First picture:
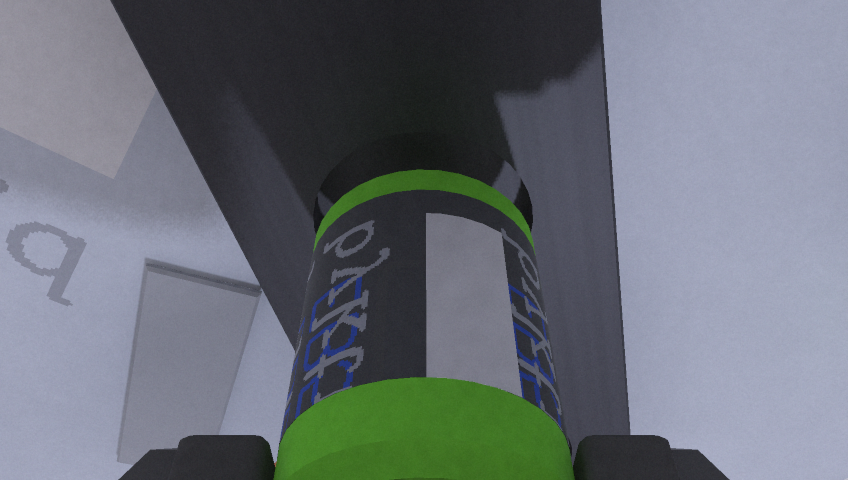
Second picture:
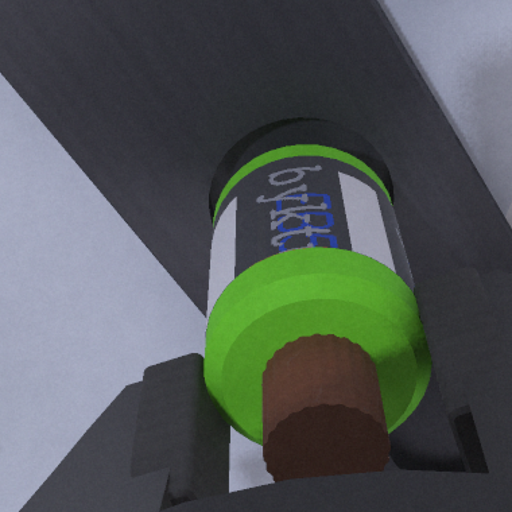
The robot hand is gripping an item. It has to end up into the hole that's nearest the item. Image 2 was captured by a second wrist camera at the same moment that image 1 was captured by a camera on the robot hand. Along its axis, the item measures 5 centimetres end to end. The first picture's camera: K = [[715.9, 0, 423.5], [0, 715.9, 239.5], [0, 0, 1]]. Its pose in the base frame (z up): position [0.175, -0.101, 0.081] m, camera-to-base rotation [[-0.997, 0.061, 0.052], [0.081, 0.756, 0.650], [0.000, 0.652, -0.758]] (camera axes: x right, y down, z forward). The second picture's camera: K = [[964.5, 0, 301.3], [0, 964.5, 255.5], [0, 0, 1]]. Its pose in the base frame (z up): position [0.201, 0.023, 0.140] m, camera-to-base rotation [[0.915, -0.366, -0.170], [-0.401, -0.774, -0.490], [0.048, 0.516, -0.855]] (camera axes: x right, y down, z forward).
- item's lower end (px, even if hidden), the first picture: (423, 248)
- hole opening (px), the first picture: (423, 225)
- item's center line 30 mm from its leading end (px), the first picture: (423, 466)
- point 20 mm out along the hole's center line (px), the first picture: (423, 344)
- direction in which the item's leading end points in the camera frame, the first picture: [0.00, -0.66, 0.76]
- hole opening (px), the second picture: (301, 203)
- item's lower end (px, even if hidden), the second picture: (303, 220)
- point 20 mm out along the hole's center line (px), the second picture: (309, 273)
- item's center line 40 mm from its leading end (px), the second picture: (320, 393)
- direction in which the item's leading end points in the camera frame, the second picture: [-0.05, -0.51, 0.86]
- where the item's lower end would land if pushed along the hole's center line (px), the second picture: (301, 205)
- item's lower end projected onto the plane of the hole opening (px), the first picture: (423, 223)
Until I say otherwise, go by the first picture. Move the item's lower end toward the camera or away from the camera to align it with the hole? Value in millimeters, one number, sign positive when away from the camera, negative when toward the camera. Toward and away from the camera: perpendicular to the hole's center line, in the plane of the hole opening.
0.3
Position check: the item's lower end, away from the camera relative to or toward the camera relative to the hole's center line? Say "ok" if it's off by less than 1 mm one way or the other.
ok
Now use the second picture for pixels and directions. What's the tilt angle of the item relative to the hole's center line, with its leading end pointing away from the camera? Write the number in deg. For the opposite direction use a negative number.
0.2
